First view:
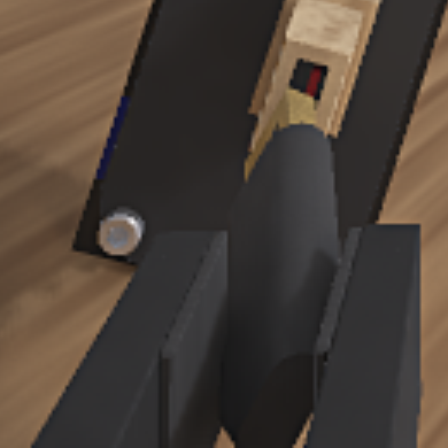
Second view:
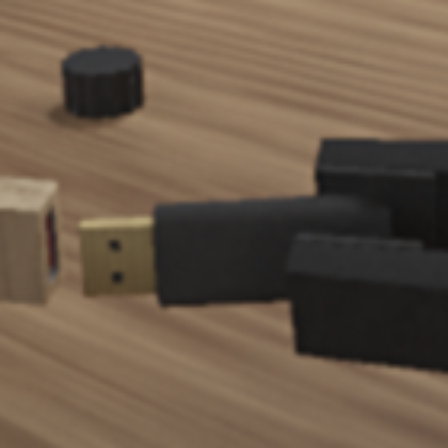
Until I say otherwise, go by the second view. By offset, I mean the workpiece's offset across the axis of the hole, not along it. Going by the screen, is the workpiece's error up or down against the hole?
The error is down on the screen.

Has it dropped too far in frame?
Yes

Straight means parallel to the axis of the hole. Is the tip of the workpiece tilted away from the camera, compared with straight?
No

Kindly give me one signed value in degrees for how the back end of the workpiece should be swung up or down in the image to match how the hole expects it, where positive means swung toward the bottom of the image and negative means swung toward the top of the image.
+7°

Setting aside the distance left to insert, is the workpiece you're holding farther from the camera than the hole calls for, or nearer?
Nearer
